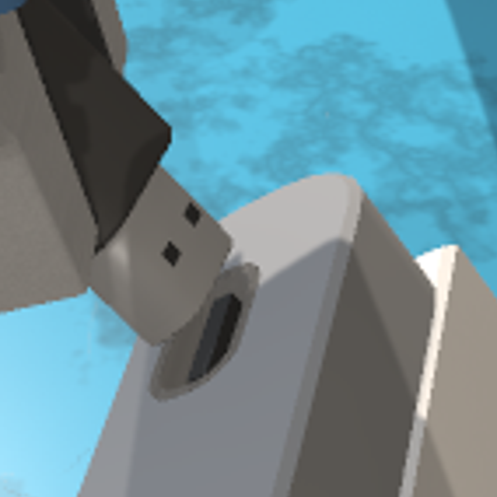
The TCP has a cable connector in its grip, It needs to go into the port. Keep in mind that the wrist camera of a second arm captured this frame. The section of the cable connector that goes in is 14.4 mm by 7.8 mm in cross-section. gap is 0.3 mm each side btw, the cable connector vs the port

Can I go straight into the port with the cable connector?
No. Tilt the cable connector's tail end 4 deg to the right and 10 deg nearer to the camera, pivoting on its tip. Shift the cable connector 1 mm to the left and 2 mm nearer to the camera. Then guide it straight in.
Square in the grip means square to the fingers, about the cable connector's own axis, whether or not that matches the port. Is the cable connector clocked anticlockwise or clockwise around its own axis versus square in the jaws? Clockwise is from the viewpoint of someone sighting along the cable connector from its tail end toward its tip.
clockwise
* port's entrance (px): x=204, y=330
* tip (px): x=193, y=292
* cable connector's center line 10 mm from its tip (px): x=118, y=219
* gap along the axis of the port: 3 mm
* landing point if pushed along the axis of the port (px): x=210, y=313
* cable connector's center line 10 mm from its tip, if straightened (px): x=127, y=217
